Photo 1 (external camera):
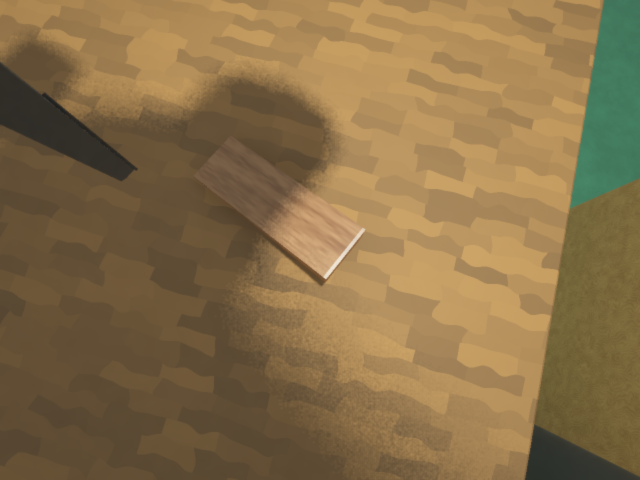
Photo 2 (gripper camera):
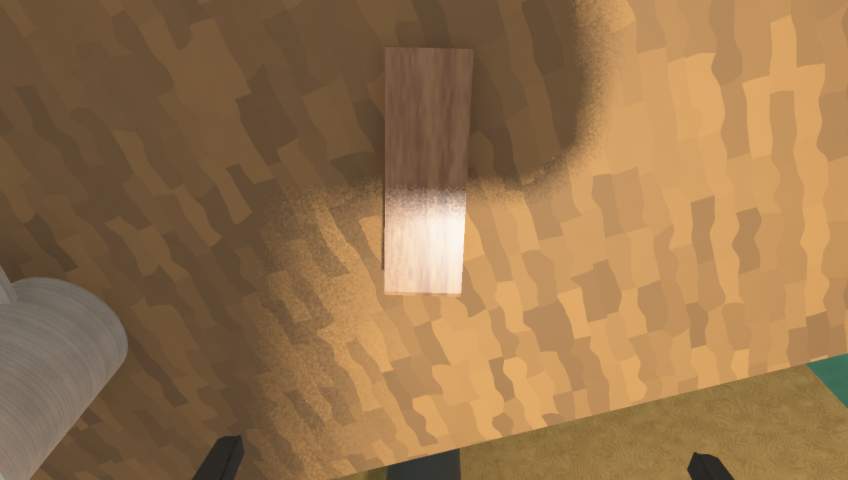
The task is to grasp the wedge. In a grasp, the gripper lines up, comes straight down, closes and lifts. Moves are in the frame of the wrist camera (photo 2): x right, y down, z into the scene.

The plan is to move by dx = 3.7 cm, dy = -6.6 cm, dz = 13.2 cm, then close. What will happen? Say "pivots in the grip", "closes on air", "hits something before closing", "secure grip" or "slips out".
hits something before closing

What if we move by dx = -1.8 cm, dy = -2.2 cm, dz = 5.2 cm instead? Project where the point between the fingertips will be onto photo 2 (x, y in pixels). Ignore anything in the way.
(396, 319)

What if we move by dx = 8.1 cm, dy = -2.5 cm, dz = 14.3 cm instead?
(602, 283)

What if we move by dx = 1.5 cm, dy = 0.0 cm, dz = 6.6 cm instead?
(491, 374)
